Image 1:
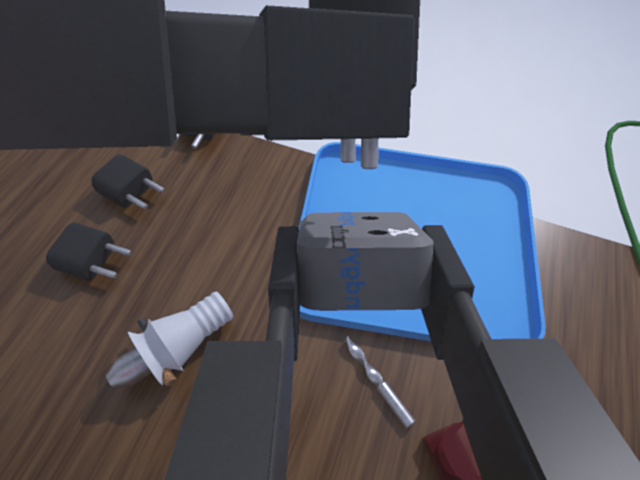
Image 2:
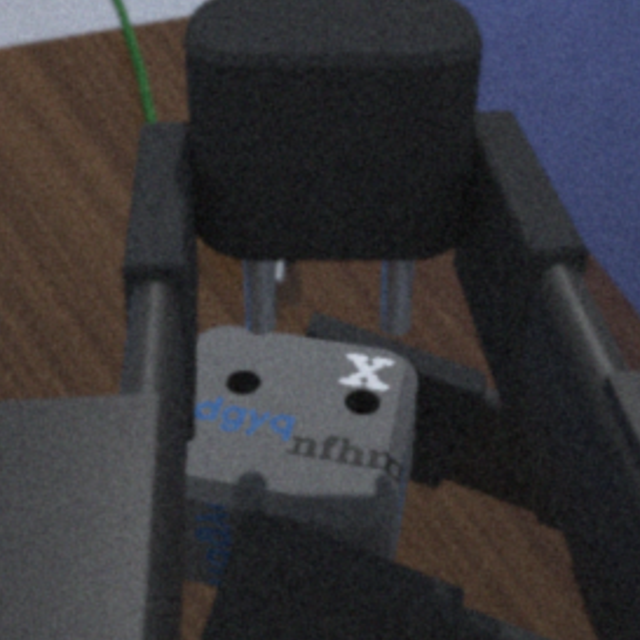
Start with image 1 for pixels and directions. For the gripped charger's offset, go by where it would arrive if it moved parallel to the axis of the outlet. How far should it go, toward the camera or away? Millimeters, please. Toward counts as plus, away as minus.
-5.4 mm
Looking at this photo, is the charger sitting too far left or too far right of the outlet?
It's sitting too far left.
